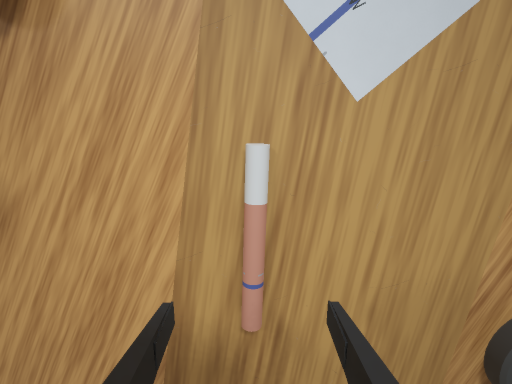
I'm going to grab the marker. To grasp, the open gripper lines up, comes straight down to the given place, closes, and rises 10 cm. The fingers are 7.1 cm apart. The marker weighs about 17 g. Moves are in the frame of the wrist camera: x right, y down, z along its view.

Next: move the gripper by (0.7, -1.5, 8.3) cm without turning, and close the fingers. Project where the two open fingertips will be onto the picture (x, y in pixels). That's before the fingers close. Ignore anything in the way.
(214, 247) and (310, 246)

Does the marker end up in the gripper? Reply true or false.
true
